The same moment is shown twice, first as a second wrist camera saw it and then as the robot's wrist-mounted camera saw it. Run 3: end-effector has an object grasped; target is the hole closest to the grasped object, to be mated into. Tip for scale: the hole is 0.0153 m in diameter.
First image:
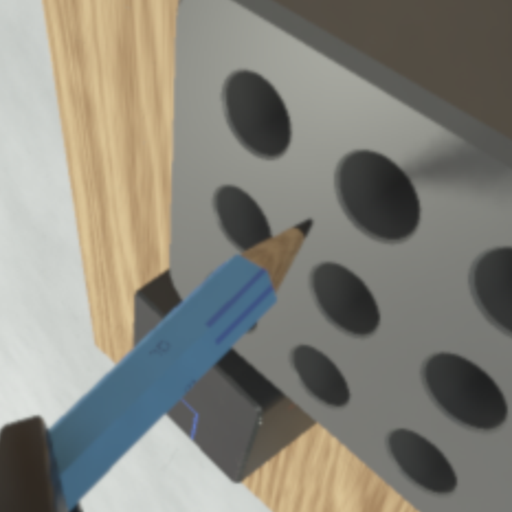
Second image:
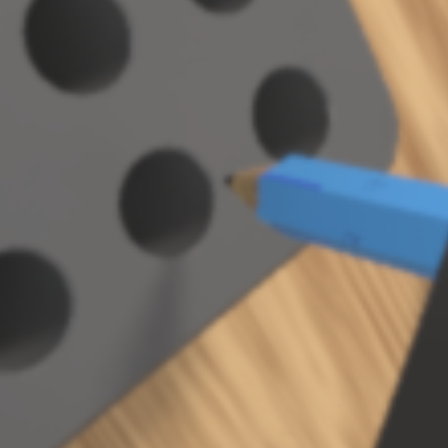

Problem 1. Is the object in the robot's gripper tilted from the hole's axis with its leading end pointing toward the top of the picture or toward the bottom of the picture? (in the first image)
up
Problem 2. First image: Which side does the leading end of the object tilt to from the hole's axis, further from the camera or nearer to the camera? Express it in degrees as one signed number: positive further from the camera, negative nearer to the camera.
8
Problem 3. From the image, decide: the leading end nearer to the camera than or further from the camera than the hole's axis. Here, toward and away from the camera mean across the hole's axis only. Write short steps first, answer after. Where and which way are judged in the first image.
The first image: leading end at (310, 221), hole at (375, 198)
The second image: leading end at (226, 180), hole at (170, 203)
Let g be the gap along the axis, d the offset away from the first image's camera, and s the offset downward in the first image
s ≈ -2.9 mm
In the first image it looks 9.2 mm out along the axis: 0.79 g + 0.62 d + 0.01 s = 9.2
In the second image it looks -3.1 mm across the axis (down is positive): -1.0 d + 0.06 s = -3.1
Solving: g = 9.4 mm, d = 2.9 mm
So: further
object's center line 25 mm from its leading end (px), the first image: (212, 317)
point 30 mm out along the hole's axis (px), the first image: (230, 302)
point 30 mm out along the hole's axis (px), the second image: (307, 201)
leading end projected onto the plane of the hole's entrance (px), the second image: (186, 181)
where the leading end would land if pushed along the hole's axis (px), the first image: (354, 190)
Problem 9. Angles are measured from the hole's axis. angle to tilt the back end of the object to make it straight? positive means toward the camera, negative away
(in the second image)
-7°
